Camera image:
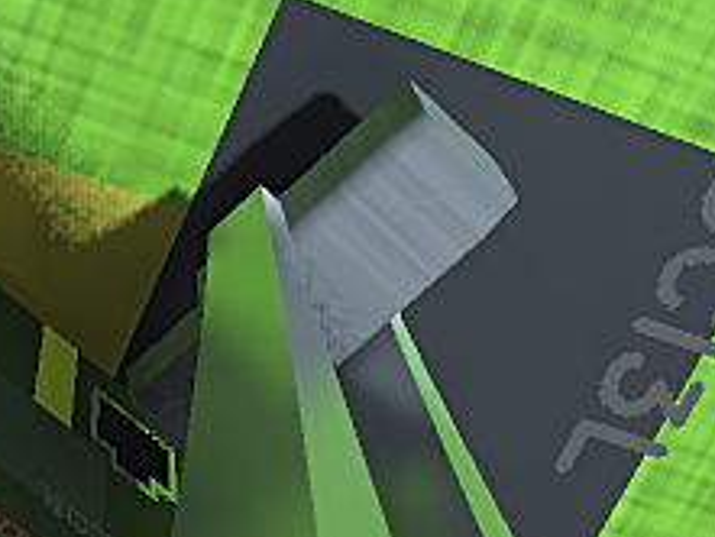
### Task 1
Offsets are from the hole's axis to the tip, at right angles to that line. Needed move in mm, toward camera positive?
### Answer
1.5 mm
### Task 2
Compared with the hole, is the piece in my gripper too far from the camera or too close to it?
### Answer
It's too far from the camera.
